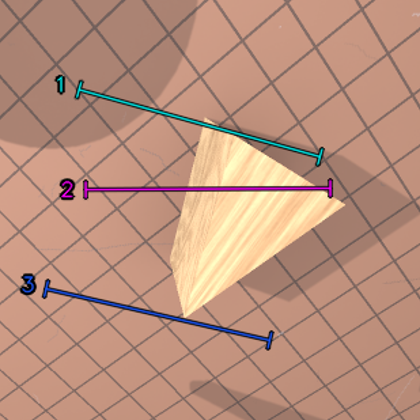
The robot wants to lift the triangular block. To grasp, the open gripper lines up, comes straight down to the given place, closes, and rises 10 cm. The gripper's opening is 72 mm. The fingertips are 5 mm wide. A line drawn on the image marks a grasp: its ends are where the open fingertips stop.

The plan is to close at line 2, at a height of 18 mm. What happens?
It's held firmly, and lifts cleanly.
